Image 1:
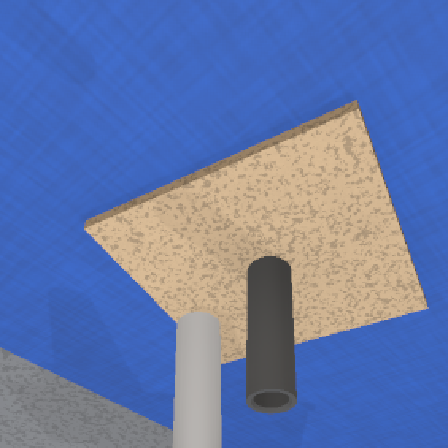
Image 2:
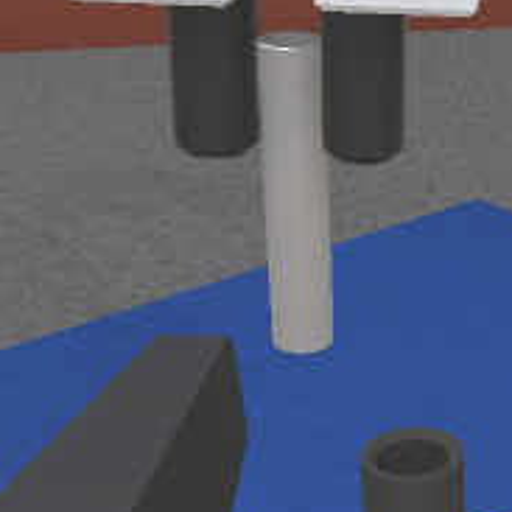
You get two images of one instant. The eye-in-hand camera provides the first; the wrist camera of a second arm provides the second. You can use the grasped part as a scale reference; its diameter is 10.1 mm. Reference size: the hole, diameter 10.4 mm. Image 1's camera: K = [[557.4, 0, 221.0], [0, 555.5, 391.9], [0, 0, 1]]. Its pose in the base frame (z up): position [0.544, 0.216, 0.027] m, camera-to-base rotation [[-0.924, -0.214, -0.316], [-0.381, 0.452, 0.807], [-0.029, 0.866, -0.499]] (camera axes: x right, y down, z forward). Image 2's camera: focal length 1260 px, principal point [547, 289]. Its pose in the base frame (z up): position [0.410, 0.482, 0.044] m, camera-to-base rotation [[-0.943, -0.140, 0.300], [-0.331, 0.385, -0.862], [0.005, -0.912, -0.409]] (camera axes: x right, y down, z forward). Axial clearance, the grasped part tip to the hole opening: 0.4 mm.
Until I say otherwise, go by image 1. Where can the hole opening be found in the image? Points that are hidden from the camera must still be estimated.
[271, 401]

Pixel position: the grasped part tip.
[198, 324]

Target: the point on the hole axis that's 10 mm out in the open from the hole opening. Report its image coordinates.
[272, 432]

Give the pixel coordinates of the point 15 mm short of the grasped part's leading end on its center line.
[197, 380]

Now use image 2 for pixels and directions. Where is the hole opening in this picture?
[411, 453]

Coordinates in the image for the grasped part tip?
[303, 338]

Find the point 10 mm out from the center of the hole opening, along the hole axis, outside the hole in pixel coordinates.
[408, 391]

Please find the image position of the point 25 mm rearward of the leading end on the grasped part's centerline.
[297, 200]

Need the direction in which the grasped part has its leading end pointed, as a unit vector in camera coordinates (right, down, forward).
[-0.05, 0.90, 0.43]

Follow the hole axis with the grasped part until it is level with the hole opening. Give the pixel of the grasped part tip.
[303, 340]

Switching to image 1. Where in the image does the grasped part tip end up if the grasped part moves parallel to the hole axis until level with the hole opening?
[198, 323]

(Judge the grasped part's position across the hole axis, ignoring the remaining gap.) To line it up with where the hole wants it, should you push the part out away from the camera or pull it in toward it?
Push out

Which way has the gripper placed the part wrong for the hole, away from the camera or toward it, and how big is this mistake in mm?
Toward the camera, 37 mm.

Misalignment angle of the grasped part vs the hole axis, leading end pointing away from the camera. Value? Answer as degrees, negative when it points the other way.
-2
